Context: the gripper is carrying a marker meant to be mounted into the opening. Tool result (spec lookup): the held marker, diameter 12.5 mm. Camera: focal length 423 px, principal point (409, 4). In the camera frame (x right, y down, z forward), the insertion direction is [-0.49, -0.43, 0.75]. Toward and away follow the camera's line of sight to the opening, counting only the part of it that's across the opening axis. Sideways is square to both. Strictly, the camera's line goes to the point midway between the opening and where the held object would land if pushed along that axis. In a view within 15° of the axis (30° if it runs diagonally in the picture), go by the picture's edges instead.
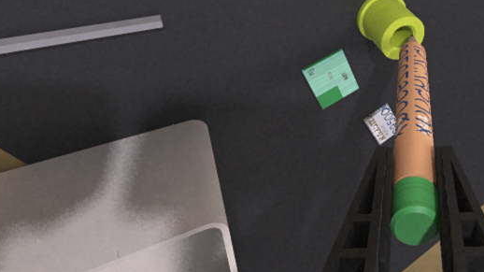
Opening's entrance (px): (403, 38)
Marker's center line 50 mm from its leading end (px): (412, 83)
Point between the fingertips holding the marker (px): (414, 162)
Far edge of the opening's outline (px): (409, 44)
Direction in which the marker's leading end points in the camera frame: [0.00, -0.32, 0.95]
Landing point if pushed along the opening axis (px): (410, 33)
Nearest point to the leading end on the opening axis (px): (404, 40)
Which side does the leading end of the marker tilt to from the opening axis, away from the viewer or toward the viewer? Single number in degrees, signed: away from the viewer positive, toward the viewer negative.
27
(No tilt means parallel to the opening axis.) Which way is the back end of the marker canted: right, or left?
It's canted left.
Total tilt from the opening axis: 31°
